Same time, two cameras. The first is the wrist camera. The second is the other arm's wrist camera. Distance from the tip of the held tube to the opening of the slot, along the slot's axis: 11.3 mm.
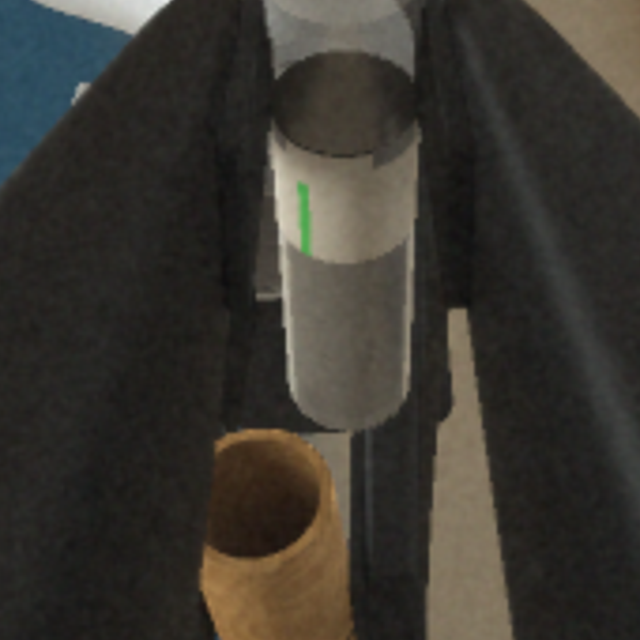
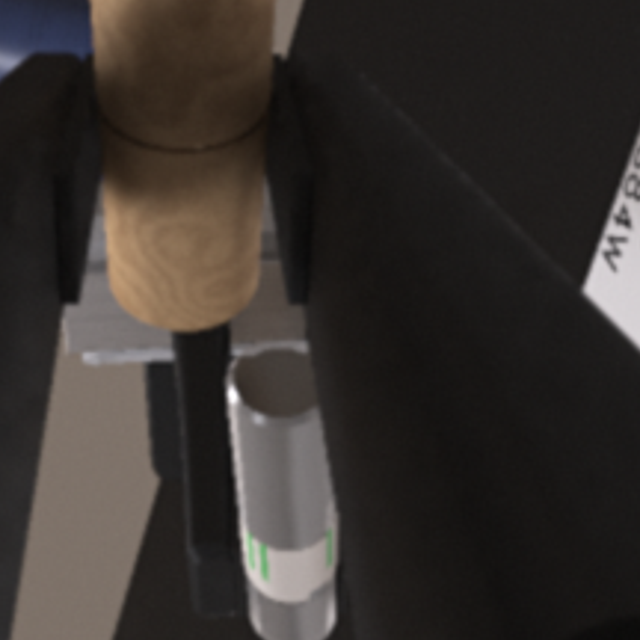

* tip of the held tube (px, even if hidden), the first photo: (349, 383)
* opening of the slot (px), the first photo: (254, 496)
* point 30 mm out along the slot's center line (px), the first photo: (212, 344)
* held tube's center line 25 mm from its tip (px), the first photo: (346, 241)
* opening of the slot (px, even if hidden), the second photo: (183, 273)
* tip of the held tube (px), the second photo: (280, 376)
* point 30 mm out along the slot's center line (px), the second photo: (183, 417)
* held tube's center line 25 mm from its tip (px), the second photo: (286, 486)
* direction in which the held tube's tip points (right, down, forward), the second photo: [-0.09, -0.78, -0.61]
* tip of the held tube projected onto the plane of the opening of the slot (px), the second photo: (286, 317)
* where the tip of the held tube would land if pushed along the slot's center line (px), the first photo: (358, 437)
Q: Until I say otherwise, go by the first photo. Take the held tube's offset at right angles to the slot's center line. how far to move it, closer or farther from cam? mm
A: closer, 4 mm
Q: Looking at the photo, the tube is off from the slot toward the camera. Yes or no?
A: No
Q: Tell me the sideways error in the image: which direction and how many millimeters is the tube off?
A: Right, 14 mm
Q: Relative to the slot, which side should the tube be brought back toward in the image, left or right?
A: Left
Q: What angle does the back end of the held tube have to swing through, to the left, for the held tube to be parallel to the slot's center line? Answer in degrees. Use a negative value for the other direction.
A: 5
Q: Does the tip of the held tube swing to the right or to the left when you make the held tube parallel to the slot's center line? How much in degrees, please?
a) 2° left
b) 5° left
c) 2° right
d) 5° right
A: d
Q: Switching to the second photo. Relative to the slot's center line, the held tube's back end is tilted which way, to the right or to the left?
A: right
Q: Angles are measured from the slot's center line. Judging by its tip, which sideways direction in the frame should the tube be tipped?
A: Right
